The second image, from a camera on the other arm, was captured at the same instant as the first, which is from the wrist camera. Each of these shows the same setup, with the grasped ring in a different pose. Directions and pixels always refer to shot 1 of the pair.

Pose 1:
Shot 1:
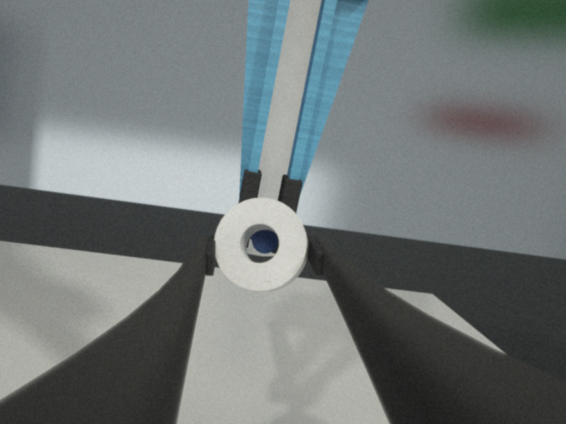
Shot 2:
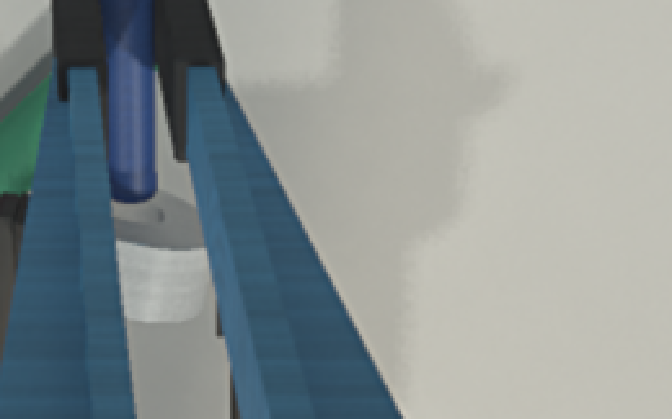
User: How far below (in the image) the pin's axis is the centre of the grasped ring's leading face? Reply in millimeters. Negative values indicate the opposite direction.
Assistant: +1.9
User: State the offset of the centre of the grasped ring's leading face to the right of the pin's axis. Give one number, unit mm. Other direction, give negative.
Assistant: -0.3
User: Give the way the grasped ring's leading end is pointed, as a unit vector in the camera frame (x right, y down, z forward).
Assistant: [0.17, 0.23, 0.96]

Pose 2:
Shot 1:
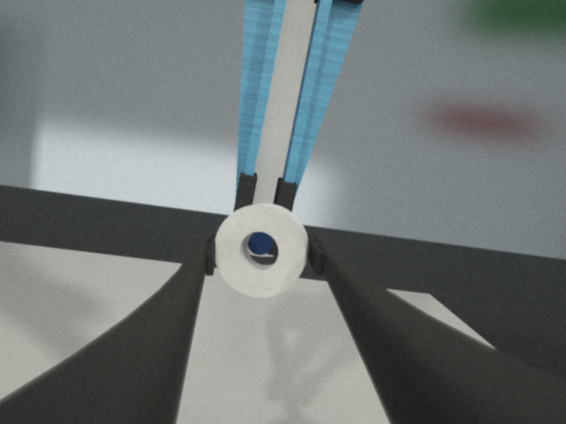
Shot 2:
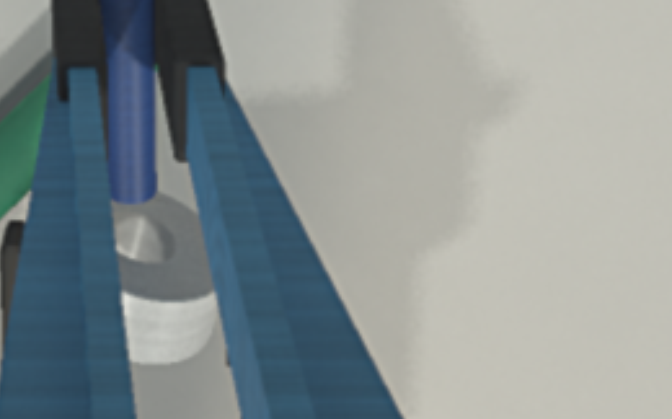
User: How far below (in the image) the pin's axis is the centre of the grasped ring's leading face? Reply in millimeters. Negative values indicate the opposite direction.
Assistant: +0.5
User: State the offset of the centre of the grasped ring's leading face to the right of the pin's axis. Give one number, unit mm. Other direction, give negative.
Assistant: +1.5
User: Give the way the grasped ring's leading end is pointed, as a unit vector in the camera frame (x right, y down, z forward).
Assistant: [0.21, -0.03, 0.98]
